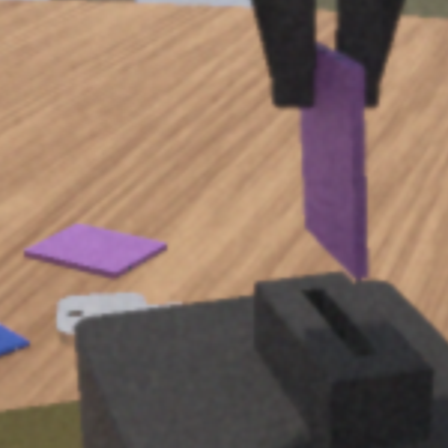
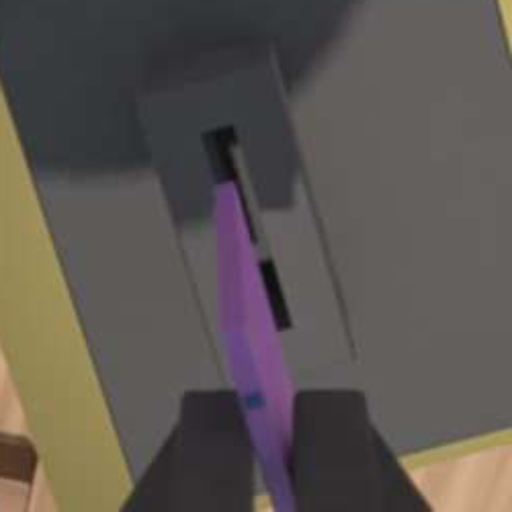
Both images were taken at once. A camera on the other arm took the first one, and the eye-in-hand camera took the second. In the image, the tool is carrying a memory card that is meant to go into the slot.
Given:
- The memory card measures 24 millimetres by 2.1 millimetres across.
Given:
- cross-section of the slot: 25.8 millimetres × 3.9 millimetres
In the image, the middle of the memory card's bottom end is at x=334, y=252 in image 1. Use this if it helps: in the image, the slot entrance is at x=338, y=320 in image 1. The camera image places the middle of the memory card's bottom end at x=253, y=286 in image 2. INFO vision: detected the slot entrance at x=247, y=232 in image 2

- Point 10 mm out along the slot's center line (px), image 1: x=339, y=261
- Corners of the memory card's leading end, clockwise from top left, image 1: x=304, y=229, x=316, y=227, x=368, y=279, x=355, y=281
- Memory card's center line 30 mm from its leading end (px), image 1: x=328, y=63
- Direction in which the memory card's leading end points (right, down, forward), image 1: [0.07, 0.91, 0.41]
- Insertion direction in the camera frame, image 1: [0.03, 0.90, 0.43]
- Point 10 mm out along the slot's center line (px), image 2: x=247, y=267
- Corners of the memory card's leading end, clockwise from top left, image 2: x=214, y=186, x=233, y=180, x=290, y=382, x=272, y=387
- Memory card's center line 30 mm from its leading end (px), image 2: x=270, y=449
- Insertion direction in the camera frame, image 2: [-0.03, -0.18, 0.98]
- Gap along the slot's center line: 11 mm
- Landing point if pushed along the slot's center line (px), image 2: x=252, y=246
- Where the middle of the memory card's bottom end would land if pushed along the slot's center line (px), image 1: x=333, y=315
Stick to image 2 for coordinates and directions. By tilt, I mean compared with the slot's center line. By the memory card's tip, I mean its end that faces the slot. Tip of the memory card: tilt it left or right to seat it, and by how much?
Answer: Right by 2.5°
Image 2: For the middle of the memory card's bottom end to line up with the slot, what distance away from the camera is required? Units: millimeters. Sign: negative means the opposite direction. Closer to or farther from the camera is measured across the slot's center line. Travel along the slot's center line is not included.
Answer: -2
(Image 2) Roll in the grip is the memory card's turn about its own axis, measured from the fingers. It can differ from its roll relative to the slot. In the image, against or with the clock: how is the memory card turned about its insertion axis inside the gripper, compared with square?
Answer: against the clock
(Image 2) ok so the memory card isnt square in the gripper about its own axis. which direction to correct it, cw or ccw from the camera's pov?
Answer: cw
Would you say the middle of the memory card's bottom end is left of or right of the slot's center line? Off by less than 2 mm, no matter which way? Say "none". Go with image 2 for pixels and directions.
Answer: none
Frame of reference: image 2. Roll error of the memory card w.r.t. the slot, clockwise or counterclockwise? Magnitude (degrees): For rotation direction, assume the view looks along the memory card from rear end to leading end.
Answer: Clockwise, 0.9 degrees
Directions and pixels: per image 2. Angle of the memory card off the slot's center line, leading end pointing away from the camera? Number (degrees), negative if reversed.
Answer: -1.0
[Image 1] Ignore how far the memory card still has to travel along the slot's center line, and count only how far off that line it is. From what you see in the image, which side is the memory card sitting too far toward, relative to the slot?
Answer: The left
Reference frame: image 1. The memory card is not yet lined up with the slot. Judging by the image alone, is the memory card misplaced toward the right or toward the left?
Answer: Toward the left
